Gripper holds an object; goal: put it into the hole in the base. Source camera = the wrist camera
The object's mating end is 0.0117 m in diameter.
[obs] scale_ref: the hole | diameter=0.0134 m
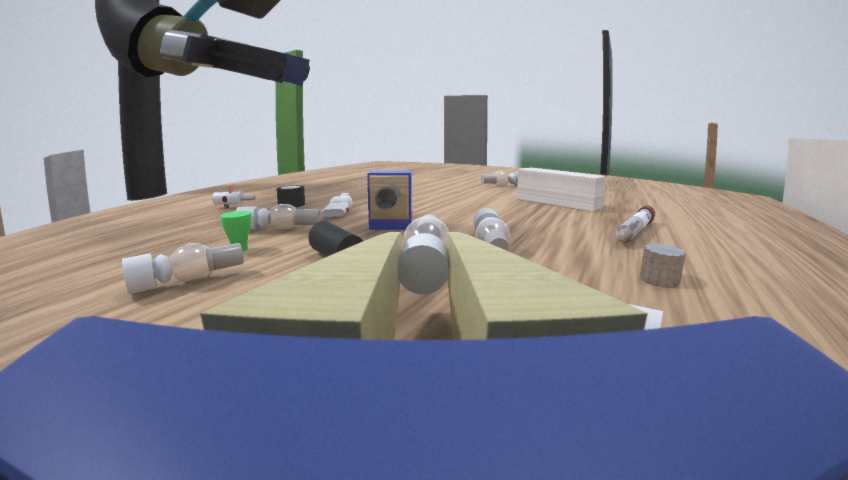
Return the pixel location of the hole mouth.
[387, 198]
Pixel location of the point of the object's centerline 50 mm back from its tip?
[424, 256]
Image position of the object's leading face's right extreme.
[440, 225]
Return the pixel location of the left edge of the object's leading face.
[418, 225]
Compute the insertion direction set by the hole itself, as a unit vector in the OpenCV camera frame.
[0.01, -0.27, 0.96]
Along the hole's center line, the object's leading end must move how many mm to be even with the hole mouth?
Can't tell exactly from nearly end-on: roughly 46 to 73 mm. A side view would settle it.
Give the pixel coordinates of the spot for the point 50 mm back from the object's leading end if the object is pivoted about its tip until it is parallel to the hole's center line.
[429, 256]
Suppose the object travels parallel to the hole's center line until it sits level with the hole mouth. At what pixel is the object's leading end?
[429, 201]
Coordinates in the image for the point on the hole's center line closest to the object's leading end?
[373, 221]
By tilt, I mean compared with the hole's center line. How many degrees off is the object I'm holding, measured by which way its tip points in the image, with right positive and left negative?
2°
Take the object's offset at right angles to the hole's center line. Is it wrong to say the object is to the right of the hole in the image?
No
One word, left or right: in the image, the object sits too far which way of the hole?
right
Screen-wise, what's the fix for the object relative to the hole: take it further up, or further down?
Take it further up on the screen.
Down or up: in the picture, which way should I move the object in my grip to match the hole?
up
